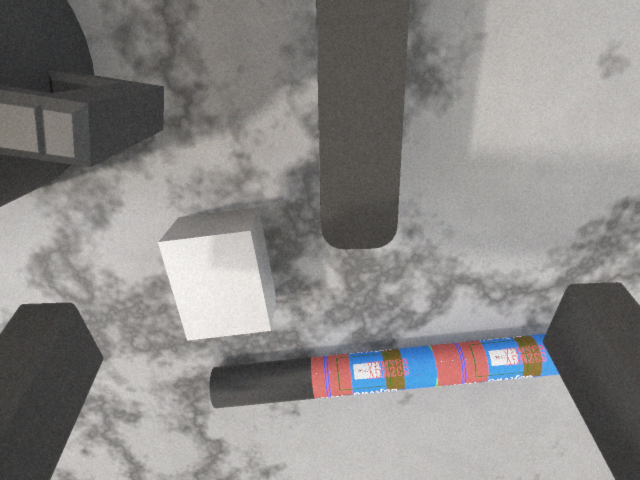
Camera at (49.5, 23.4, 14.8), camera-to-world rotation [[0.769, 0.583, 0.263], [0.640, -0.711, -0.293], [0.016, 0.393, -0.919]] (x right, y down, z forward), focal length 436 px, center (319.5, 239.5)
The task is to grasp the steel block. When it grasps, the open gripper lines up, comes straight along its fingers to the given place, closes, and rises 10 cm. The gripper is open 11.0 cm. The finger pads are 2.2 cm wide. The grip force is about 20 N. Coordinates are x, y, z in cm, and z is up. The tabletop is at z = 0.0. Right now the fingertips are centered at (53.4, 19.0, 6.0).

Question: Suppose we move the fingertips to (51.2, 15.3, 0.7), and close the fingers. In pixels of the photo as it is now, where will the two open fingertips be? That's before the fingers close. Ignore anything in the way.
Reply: (55, 278) and (359, 267)

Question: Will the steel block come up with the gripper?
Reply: Yes.
